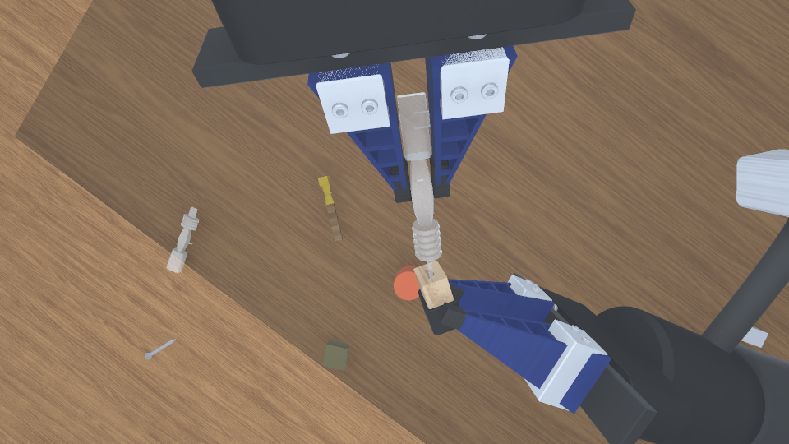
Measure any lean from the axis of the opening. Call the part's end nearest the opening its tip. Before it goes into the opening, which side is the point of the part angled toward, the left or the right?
It's angled toward the left.
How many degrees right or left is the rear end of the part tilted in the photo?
10° right.
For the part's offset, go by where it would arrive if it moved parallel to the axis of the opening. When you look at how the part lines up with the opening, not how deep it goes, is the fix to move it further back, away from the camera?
Yes
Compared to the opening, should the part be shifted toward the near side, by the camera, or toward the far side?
Toward the far side, 4.1 mm.
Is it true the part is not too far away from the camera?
Yes
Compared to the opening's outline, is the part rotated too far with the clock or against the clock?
with
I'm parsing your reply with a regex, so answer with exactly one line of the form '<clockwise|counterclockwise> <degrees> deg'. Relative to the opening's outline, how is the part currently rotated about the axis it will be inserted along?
clockwise 10 deg
